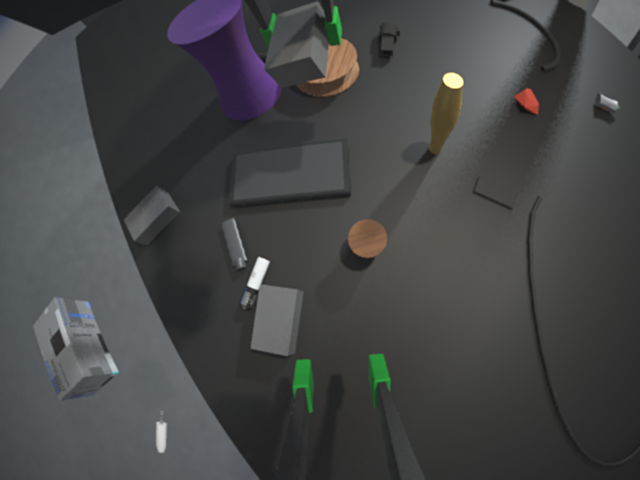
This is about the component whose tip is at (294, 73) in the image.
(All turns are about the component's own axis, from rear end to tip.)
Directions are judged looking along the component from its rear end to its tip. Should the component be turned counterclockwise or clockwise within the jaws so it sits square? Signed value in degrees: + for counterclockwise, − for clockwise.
+14

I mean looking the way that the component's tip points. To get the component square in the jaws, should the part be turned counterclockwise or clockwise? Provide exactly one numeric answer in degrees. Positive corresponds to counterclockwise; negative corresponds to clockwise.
+14

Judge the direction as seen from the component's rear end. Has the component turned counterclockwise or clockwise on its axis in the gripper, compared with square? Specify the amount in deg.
Clockwise, 14 deg
